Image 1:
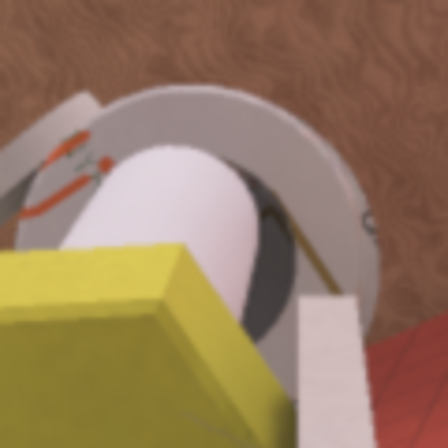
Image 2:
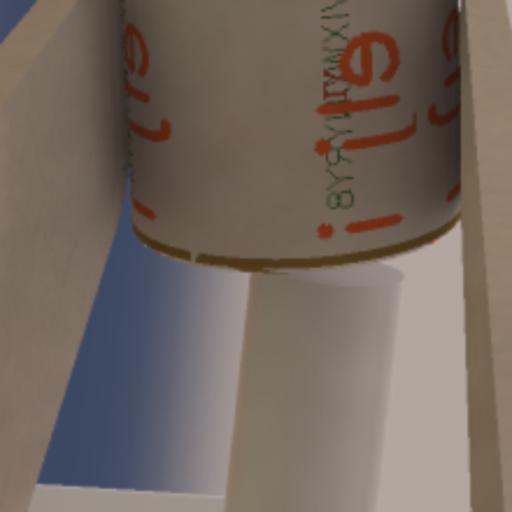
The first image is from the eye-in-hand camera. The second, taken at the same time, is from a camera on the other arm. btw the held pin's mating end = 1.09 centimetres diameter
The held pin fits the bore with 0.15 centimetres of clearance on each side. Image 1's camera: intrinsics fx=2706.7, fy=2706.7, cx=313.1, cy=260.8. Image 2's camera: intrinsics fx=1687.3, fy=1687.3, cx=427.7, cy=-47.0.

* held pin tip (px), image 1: (173, 230)
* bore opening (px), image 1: (190, 259)
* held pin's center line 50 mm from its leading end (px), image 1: (99, 404)
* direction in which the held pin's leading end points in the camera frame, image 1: [0.02, -0.17, 0.99]
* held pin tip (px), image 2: (328, 268)
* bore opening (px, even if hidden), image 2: (298, 218)
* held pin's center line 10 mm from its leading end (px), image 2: (312, 408)
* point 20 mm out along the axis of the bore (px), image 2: (308, 485)
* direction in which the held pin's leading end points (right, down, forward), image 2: [0.11, -0.99, -0.01]
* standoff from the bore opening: 3.9 mm
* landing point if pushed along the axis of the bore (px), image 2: (326, 215)
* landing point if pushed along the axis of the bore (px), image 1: (175, 233)
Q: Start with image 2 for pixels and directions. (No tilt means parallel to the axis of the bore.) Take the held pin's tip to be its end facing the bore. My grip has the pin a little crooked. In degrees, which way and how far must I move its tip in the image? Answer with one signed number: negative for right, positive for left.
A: 8.4°
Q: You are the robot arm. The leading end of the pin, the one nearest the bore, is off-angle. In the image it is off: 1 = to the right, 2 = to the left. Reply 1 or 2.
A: 1
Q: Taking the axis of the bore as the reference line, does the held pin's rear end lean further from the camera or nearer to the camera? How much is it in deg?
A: nearer, 7.9 degrees
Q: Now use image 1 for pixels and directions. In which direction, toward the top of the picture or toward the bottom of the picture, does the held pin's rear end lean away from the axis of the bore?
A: down
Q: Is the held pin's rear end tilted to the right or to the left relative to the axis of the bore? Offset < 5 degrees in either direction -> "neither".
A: neither
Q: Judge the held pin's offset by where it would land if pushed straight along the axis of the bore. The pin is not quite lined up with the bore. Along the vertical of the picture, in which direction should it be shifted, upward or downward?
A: Downward
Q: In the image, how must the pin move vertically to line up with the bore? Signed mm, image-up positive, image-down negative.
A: -1.7 mm
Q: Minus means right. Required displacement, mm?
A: -0.9 mm
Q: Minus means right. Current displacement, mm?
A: 0.9 mm
